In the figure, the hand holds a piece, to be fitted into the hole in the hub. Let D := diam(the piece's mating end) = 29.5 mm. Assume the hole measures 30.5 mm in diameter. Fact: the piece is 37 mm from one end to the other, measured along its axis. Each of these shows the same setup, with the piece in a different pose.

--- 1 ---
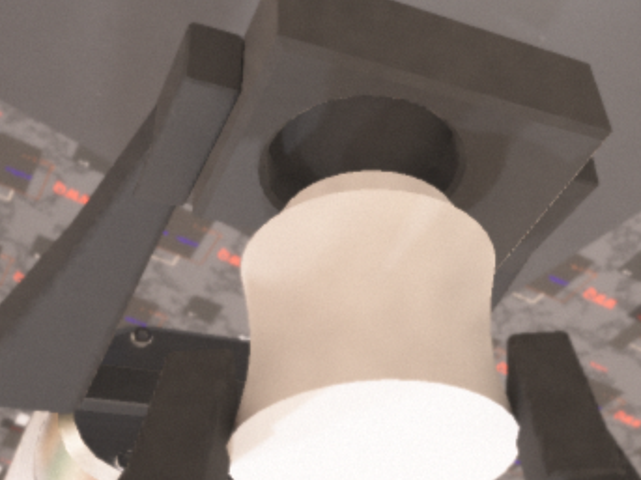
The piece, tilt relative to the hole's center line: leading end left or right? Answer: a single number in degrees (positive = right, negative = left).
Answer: +3
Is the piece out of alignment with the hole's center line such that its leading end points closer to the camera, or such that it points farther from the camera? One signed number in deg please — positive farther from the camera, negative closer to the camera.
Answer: 0

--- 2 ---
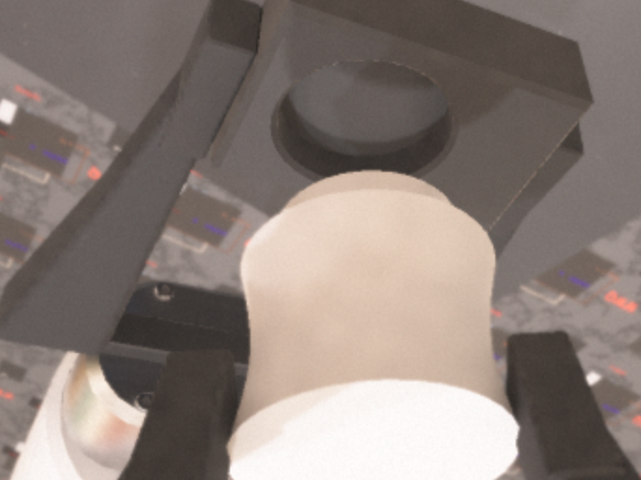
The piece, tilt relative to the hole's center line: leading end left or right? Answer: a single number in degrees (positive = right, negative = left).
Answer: 0
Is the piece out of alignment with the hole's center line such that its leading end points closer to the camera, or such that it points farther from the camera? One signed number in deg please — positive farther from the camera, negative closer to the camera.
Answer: 0
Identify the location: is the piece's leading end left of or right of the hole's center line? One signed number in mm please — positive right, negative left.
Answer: 0.0

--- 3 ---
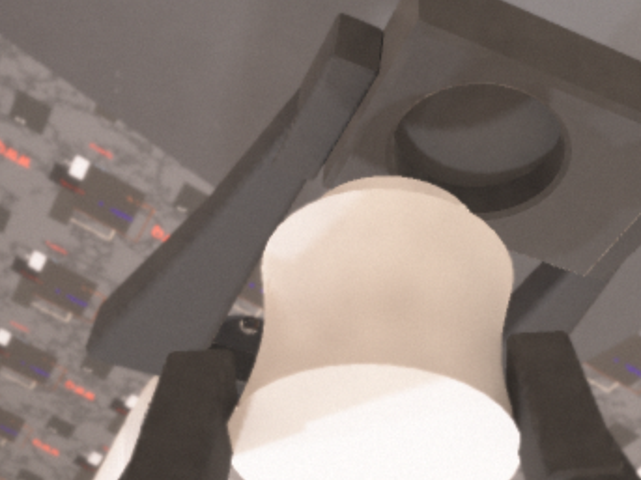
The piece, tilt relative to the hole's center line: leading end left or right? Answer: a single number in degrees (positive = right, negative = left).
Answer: +1
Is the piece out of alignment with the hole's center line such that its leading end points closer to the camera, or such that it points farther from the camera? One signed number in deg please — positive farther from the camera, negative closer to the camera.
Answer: 0
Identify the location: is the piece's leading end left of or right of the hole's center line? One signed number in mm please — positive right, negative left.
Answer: -14.3

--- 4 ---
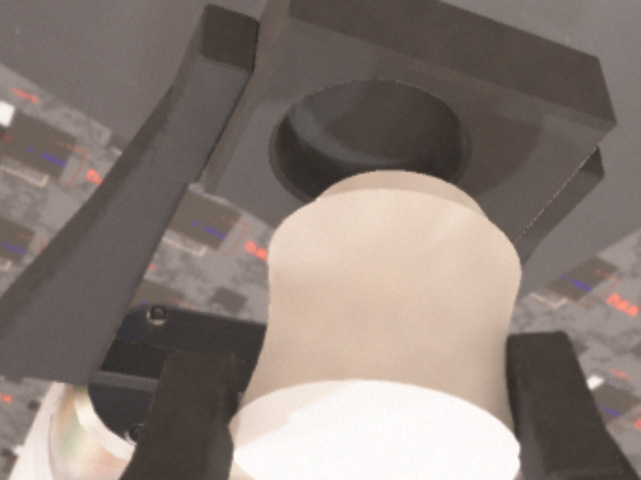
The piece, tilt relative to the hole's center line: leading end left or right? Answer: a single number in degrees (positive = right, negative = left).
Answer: +8
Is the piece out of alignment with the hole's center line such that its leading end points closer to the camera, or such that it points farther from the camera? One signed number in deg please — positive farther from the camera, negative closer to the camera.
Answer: 0
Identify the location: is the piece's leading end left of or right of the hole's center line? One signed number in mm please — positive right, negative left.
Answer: +3.9

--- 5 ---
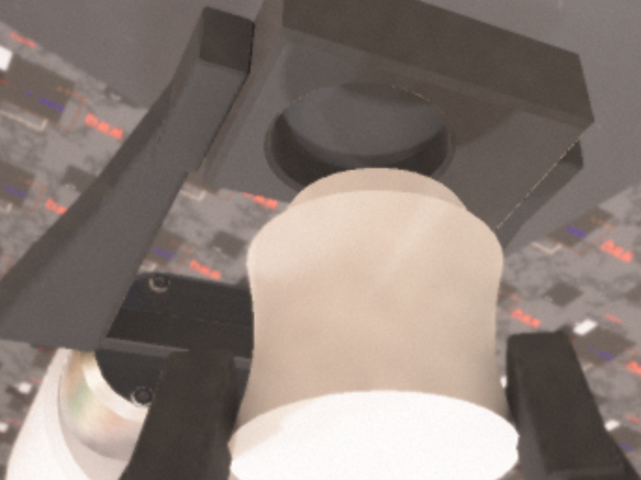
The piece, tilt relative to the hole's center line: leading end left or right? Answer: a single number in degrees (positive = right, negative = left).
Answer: +2
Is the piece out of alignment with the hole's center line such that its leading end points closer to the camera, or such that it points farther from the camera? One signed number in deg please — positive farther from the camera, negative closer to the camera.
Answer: 0
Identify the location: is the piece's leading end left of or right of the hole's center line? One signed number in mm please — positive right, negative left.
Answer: +2.1

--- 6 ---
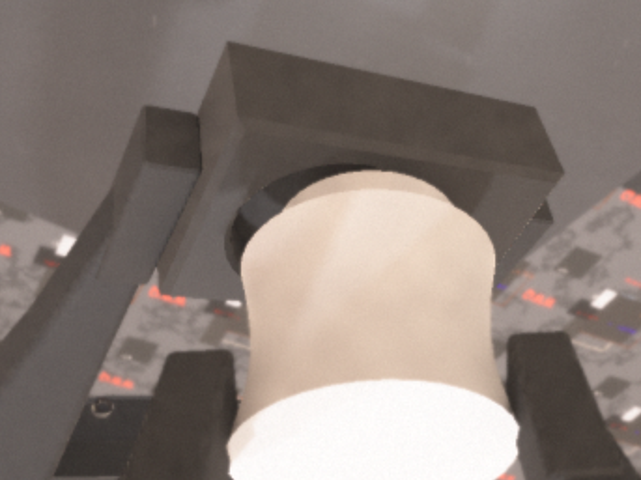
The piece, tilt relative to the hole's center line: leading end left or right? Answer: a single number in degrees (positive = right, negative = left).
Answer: +9
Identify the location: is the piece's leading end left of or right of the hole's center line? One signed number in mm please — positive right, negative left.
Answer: +6.3

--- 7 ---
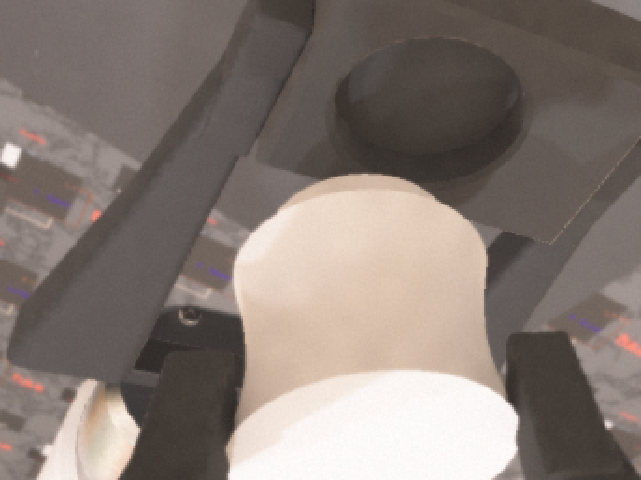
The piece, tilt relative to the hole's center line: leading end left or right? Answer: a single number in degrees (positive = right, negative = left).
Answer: -2
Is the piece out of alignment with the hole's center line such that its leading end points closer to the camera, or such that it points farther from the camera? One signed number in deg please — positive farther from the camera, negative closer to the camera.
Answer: 0
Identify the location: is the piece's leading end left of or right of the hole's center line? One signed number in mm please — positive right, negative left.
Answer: -12.1

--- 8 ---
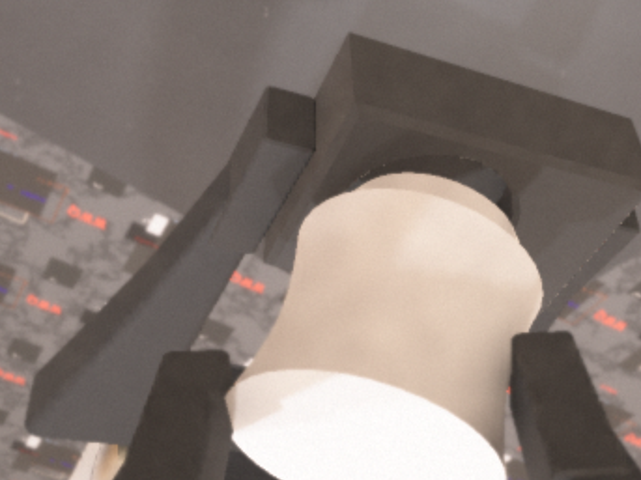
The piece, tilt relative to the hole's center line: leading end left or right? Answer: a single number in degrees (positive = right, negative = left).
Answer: +20
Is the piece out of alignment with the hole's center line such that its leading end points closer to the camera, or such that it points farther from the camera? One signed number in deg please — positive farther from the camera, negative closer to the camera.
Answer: +1
